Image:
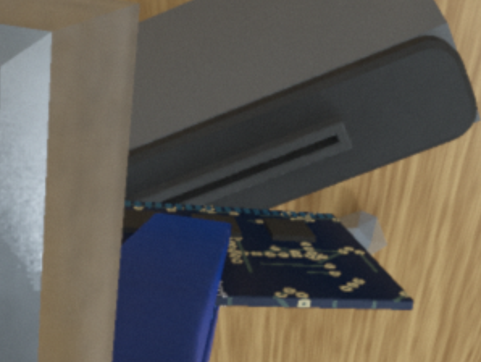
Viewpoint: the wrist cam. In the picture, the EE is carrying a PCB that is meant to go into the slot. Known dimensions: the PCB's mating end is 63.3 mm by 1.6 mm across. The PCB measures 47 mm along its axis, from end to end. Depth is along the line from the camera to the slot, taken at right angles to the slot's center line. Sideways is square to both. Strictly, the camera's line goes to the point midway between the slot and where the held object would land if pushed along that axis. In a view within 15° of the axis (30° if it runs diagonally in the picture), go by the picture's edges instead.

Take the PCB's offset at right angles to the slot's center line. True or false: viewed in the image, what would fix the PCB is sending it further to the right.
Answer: True
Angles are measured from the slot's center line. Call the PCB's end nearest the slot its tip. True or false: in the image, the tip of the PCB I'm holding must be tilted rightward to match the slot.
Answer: True
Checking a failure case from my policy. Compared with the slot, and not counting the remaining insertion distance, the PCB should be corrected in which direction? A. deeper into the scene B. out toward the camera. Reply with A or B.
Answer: A
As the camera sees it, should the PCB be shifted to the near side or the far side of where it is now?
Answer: the far side
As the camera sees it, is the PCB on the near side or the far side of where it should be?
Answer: the near side
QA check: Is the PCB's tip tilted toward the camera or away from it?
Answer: The tip is tilted 12.5° away from the camera.
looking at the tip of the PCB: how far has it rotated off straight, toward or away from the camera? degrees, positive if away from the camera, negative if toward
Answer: +12.5°
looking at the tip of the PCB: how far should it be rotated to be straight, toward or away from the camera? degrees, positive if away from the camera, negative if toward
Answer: -12.5°
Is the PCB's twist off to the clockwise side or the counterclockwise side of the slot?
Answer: clockwise
